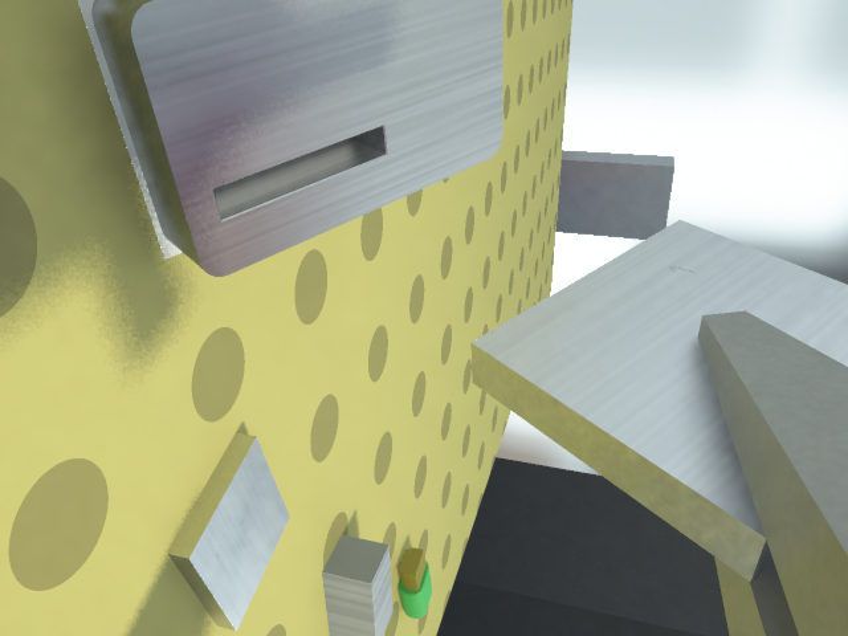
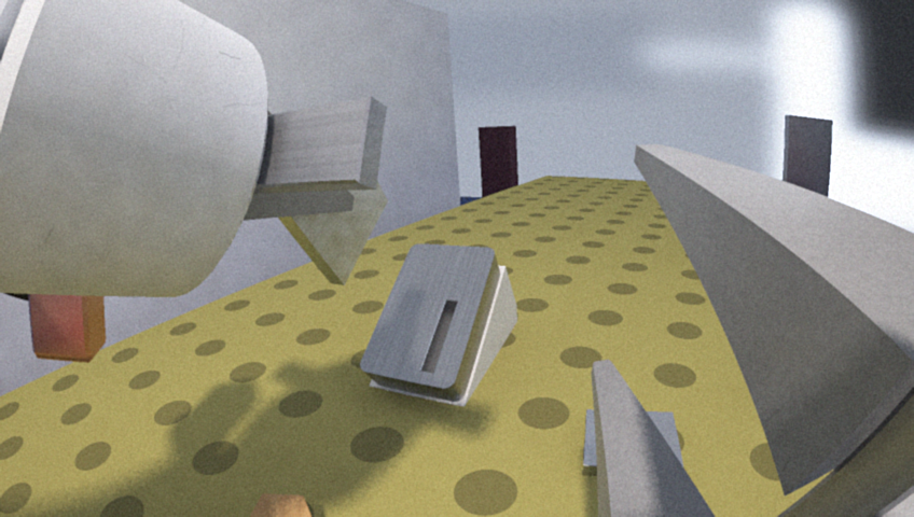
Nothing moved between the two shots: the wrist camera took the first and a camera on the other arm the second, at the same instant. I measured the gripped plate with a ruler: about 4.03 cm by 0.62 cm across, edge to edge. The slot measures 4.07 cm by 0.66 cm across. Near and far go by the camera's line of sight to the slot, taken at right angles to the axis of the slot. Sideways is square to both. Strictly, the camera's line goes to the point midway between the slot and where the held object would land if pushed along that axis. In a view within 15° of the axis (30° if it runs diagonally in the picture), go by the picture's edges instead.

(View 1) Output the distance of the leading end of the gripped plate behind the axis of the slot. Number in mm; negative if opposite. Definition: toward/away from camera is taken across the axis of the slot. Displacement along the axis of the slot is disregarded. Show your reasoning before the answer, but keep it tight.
View 1: leading end at (583, 293), slot at (307, 170)
View 2: leading end at (360, 240), slot at (439, 334)
Let g be the gap along the axis, d the offset away from view 1's camera, and s the offset downward in view 1
s ≈ -3.2 mm
In view 1 it looks 38.6 mm out along the axis: 0.6 g + 0.8 d + 0.01 s = 38.6
In view 2 it looks -7.1 mm across the axis (right is positive): 1.0 d + 0.05 s = -7.1
Solving: g = 73.6 mm, d = -6.9 mm
Final answer: -6.9
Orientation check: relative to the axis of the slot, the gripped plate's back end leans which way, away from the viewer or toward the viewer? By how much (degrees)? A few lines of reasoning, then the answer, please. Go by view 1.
Leading end at (583, 293)
10 mm back along its center line: (647, 326)
If it were straight, that would be at (648, 326)
The difference has a component of 0.4 px toward the viewer
At about 3.44 px/mm, that's 0.4 / 3.44 = 0.1 mm
Its back end leans asin(0.1 / 10) = 1° that way, so its leading end points away from the viewer
Final answer: 1° toward
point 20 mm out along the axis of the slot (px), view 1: (364, 201)
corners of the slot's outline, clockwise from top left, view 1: (214, 189), (383, 126), (386, 154), (222, 220)
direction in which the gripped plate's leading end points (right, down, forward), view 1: [-0.63, -0.43, 0.64]
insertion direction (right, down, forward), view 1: [-0.65, -0.42, 0.64]
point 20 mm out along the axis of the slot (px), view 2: (426, 313)
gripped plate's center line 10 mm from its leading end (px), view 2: (349, 222)
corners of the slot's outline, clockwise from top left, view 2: (445, 299), (457, 301), (433, 372), (420, 370)
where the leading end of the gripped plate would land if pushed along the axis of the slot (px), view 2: (425, 338)
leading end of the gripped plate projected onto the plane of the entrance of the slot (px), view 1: (288, 143)
